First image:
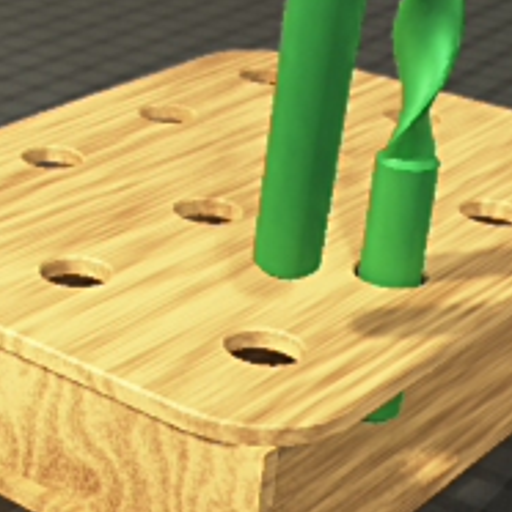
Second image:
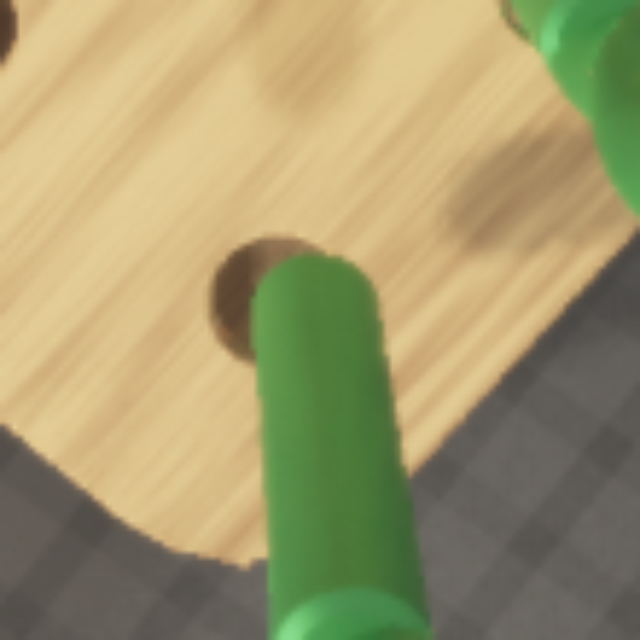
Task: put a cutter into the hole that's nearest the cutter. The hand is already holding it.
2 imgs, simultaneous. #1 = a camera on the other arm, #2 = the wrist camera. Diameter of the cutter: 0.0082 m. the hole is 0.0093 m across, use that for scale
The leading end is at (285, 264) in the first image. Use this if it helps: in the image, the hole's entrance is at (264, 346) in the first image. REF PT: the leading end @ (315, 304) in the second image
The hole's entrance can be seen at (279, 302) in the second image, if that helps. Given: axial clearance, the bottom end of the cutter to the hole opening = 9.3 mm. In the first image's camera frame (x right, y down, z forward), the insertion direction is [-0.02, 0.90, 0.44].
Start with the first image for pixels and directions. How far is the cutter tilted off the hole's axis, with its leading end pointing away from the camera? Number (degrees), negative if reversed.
8
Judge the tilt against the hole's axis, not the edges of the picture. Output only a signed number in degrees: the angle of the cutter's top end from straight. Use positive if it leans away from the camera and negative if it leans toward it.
-8
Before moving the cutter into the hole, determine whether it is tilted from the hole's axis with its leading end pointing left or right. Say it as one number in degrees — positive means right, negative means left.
-1
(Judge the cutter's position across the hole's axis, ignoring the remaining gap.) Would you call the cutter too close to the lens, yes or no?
No
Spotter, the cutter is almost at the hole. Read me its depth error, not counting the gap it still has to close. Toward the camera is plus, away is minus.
-3.5 mm
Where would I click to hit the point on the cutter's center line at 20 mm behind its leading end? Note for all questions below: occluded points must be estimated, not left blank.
(307, 114)
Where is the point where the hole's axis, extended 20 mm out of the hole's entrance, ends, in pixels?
(282, 191)
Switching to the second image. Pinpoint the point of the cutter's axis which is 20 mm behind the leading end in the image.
(334, 473)
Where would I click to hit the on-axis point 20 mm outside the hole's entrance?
(293, 417)
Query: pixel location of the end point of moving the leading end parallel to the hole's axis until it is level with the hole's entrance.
(307, 256)
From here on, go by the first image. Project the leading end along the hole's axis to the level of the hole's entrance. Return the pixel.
(277, 334)
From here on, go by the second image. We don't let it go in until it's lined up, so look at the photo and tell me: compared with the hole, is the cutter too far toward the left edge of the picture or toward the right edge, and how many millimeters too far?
Toward the right edge, 2.3 mm
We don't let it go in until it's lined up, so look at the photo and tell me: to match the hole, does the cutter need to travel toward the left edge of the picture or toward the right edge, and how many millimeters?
Toward the left edge, 2.3 mm
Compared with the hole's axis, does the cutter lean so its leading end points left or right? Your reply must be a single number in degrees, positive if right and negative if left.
1
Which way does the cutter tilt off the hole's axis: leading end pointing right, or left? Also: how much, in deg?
1° right
